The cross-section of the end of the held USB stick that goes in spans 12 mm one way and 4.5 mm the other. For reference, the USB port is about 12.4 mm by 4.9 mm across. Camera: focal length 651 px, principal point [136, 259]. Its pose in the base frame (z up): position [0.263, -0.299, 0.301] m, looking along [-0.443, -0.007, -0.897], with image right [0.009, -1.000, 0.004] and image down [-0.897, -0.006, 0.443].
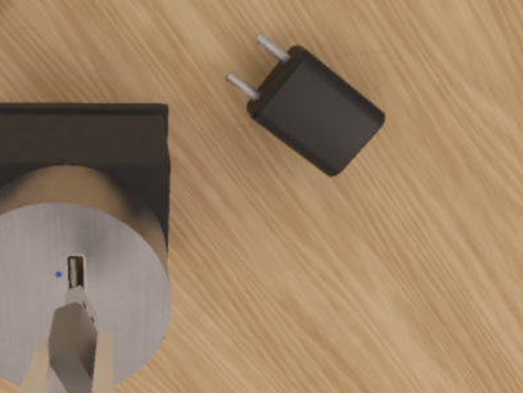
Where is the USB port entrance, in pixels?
[75, 274]
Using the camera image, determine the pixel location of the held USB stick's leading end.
[82, 303]
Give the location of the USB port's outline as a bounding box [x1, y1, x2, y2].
[67, 256, 84, 292]
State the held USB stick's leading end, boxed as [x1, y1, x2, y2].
[66, 284, 98, 322]
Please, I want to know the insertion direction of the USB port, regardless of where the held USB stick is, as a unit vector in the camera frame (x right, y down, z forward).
[0.00, -0.44, 0.90]
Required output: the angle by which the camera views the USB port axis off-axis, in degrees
28
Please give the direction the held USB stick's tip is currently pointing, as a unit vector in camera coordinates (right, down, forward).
[0.01, -0.50, 0.87]
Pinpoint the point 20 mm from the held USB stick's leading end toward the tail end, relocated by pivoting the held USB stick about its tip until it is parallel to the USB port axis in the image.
[77, 342]
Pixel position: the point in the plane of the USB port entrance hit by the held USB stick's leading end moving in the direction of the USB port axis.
[86, 278]
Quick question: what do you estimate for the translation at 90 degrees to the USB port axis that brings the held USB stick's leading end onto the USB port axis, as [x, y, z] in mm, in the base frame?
[1.5, 3.1, 0.0]
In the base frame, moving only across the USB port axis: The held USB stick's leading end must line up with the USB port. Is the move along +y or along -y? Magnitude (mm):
3.1 mm +y
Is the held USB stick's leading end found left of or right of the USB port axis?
Right
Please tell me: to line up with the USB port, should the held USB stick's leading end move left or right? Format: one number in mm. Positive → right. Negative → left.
-3.4
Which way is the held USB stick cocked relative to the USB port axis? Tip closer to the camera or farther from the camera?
Closer
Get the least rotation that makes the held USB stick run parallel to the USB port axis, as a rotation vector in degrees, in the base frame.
[1, 3, 0]
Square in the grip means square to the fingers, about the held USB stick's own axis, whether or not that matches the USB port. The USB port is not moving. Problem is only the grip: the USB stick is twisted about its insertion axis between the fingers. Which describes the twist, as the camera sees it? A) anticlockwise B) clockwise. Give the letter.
A
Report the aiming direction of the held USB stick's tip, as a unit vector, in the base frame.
[0.06, -0.01, -1.00]
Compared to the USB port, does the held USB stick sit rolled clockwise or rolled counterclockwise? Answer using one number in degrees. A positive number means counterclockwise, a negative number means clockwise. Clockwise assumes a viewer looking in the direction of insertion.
24
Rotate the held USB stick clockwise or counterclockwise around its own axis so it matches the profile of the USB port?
Clockwise
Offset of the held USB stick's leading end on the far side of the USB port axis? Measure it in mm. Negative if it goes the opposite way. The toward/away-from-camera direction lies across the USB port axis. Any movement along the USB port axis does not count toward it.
1.0
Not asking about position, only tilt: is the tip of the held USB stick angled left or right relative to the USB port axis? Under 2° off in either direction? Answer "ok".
ok
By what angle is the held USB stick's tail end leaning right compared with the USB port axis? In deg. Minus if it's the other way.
0
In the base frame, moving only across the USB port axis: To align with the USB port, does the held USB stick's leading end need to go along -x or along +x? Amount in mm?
1.5 mm +x
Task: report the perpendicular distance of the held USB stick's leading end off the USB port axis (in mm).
3.5
